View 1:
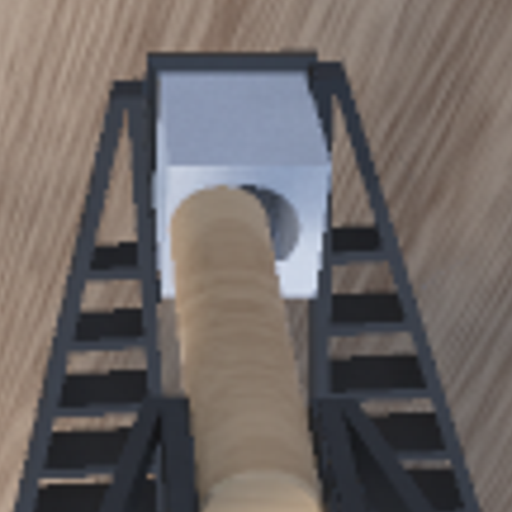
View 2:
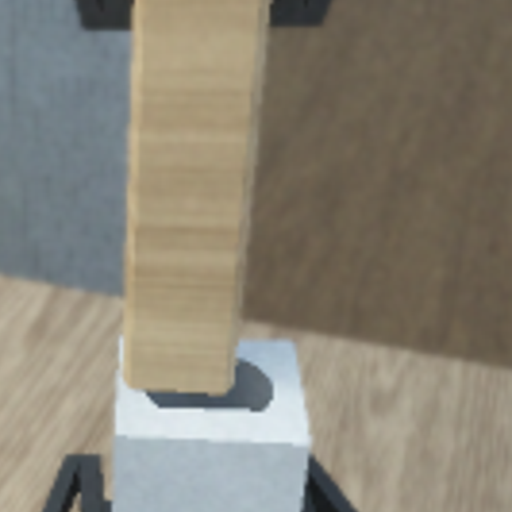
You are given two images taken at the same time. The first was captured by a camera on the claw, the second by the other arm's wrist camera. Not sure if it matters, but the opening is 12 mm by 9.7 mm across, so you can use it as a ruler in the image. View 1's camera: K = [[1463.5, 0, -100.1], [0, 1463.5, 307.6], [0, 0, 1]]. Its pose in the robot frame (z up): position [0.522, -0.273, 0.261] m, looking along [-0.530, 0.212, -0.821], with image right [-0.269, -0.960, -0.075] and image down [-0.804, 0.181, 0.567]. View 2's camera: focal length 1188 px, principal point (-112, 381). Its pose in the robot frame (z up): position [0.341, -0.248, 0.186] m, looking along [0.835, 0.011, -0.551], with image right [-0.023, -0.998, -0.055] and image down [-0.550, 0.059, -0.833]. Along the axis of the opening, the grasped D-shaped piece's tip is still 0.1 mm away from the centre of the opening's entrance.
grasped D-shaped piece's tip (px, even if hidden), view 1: (217, 225)
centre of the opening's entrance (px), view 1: (243, 233)
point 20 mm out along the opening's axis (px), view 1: (262, 342)
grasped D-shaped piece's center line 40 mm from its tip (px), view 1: (253, 470)
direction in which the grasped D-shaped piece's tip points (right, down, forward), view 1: [0.10, -0.58, 0.81]
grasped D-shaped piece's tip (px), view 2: (177, 377)
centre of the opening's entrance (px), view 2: (208, 386)
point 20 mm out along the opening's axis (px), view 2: (223, 193)
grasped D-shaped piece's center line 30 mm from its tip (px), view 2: (196, 74)
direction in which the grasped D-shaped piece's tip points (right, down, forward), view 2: [0.08, 0.83, 0.55]
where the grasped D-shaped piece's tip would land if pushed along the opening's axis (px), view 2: (177, 379)
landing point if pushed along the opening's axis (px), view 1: (217, 224)

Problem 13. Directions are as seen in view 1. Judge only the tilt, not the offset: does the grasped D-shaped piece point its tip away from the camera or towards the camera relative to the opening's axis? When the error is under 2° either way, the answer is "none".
none

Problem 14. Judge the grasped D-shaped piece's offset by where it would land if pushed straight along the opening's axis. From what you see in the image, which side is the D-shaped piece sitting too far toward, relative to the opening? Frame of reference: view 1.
The left

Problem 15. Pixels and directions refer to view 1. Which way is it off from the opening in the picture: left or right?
Left
